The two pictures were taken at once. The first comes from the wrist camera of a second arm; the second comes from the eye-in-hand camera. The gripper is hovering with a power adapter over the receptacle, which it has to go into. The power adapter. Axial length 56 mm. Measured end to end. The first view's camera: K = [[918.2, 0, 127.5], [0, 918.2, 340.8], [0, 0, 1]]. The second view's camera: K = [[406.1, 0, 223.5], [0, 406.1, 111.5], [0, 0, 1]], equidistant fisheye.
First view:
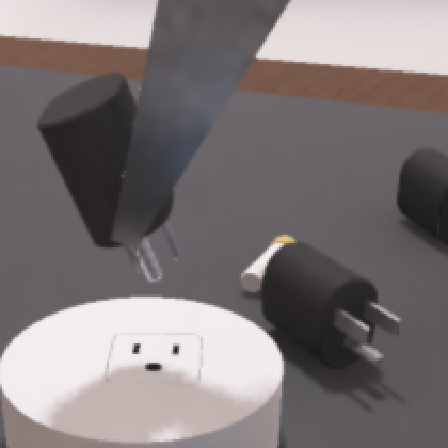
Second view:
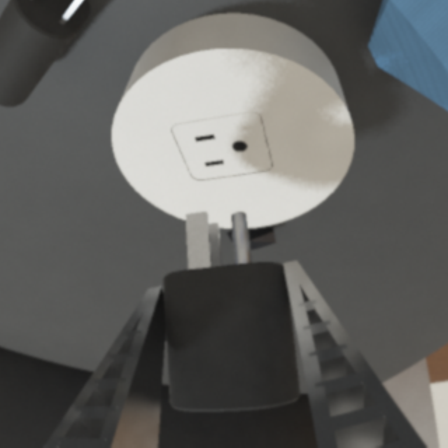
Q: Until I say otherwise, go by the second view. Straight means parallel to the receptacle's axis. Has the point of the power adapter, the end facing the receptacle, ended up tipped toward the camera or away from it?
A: Toward the camera

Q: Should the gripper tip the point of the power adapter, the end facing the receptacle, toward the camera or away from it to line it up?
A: Away from it

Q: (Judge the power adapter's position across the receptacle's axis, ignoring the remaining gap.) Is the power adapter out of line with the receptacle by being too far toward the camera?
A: Yes

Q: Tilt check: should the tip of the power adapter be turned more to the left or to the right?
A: right

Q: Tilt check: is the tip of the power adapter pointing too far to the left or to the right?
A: left
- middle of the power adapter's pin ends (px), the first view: (157, 268)
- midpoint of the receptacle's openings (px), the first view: (154, 357)
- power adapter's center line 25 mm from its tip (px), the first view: (124, 195)
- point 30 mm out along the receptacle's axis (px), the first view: (153, 270)
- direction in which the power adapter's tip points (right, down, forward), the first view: [0.39, 0.80, 0.45]
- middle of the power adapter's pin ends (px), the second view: (219, 216)
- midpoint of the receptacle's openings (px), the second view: (223, 148)
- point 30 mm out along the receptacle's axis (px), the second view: (218, 216)
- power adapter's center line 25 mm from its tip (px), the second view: (226, 298)
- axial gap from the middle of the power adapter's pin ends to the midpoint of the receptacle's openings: 31.1 mm
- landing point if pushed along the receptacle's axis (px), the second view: (224, 145)
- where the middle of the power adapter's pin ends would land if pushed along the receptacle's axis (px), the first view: (159, 358)
